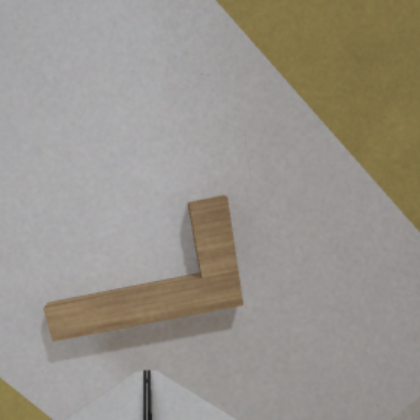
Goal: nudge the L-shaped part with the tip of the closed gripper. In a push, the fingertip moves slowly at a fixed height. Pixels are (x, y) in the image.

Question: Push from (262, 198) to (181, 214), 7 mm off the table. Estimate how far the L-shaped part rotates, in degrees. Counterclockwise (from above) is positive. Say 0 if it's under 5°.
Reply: 17

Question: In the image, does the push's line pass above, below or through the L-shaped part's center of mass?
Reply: Above it

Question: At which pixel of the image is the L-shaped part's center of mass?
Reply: (161, 286)

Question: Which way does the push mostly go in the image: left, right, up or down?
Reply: left
